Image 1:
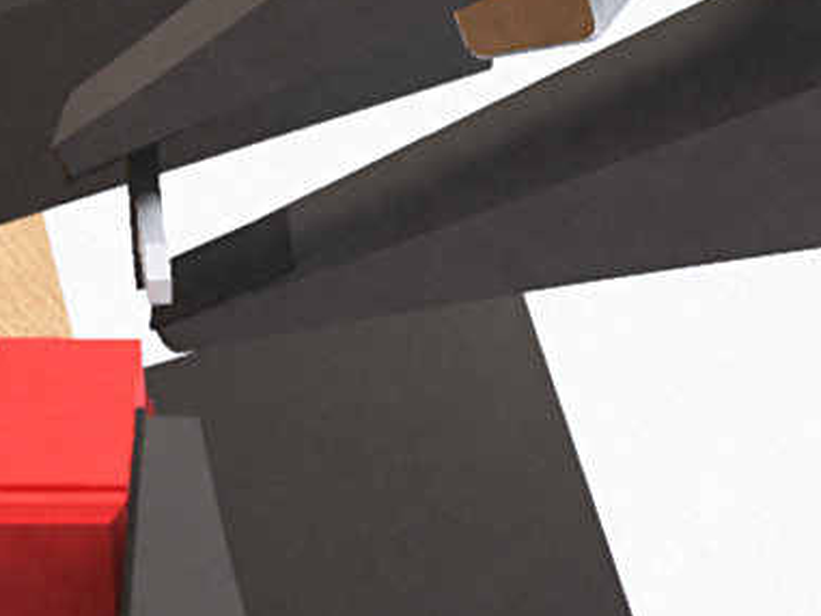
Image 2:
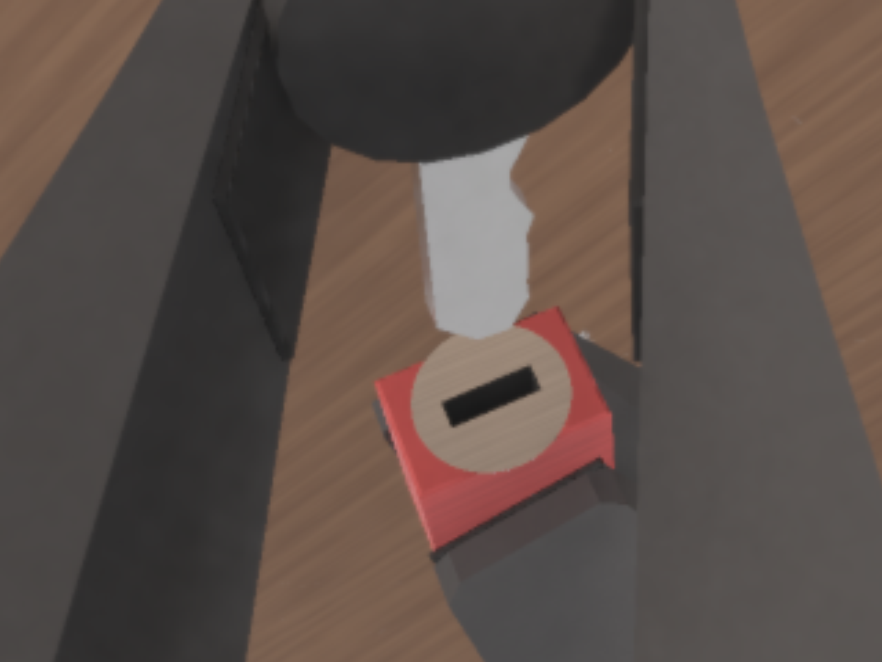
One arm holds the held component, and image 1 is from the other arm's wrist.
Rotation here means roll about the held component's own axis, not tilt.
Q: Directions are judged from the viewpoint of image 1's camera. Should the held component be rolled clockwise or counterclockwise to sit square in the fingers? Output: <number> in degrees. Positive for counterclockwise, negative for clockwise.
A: 25

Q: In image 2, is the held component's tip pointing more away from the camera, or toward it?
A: away

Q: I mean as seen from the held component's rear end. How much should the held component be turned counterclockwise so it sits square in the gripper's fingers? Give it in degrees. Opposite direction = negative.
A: -25
